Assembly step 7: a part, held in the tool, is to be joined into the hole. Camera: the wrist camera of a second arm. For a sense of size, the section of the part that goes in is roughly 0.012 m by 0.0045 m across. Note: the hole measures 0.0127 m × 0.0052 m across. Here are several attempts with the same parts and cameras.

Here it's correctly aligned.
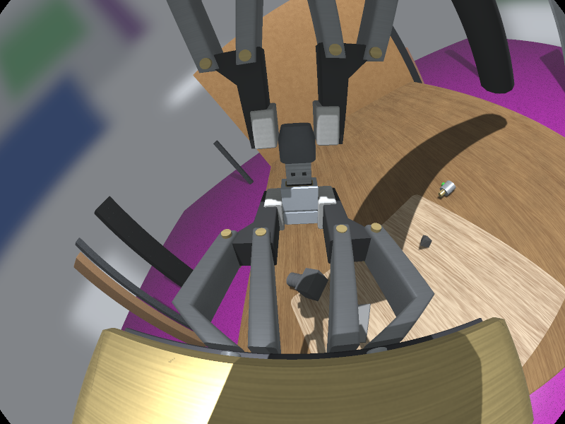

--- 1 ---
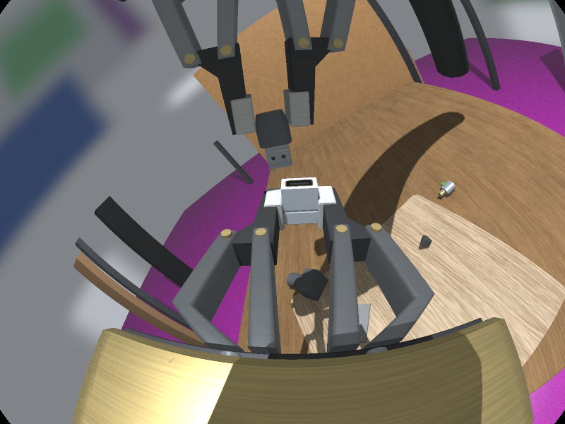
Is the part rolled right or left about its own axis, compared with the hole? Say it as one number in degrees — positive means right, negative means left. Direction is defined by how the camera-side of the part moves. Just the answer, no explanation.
0
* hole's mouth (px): [299, 183]
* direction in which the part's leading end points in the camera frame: [0.20, 0.83, 0.51]
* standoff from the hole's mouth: 5.1 mm

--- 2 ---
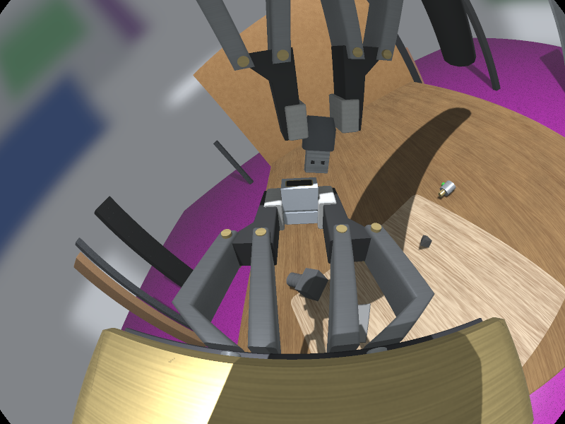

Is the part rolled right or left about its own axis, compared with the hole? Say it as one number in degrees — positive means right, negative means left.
6
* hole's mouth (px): [299, 183]
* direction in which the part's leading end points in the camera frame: [-0.04, 0.89, 0.46]
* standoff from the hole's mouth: 1.3 mm

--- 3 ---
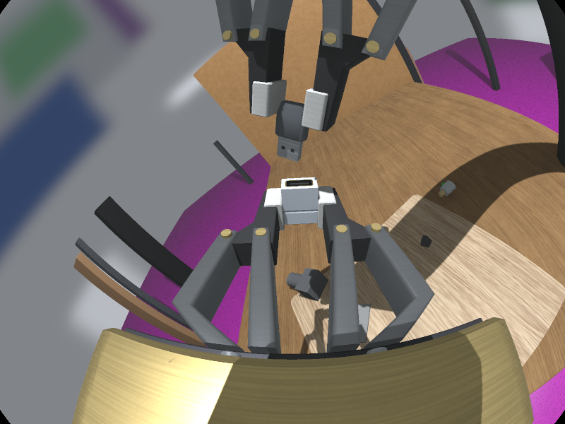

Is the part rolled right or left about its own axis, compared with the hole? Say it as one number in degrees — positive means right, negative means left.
-25
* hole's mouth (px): [299, 183]
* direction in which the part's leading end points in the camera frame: [-0.08, 0.73, 0.68]
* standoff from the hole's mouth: 9.0 mm

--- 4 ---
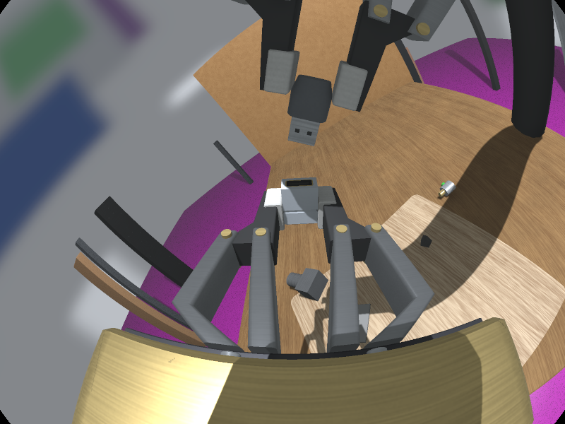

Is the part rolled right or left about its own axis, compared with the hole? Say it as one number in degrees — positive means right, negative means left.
-9
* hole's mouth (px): [299, 183]
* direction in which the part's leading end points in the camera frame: [-0.14, 0.68, 0.72]
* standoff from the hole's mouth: 21.8 mm

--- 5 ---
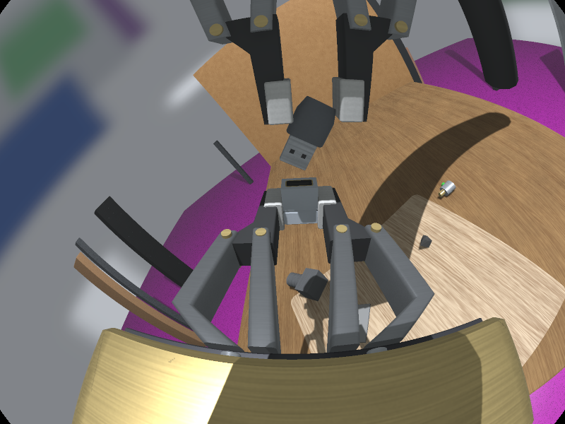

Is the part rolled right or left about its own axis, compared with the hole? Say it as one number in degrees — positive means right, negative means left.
0
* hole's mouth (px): [299, 183]
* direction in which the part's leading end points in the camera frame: [-0.39, 0.78, 0.48]
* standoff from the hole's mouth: 14.2 mm

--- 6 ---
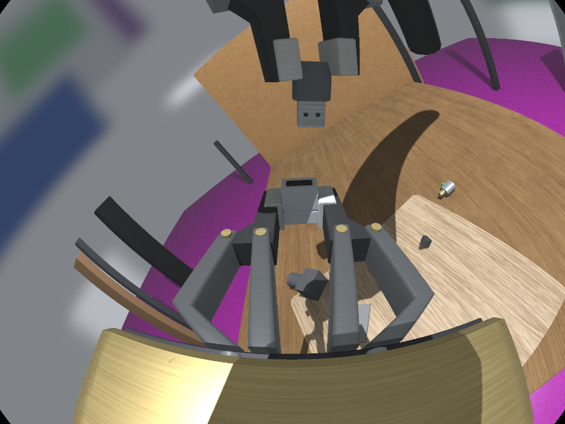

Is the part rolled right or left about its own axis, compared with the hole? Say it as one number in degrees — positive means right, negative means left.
6
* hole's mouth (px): [299, 183]
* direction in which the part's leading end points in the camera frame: [0.02, 0.79, 0.62]
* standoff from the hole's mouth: 27.9 mm

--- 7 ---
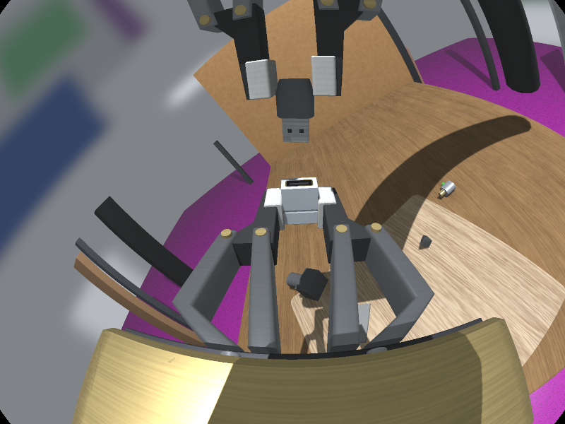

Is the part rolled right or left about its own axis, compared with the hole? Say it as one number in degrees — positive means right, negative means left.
-7
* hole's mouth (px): [299, 183]
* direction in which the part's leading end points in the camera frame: [0.06, 0.76, 0.64]
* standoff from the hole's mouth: 20.5 mm
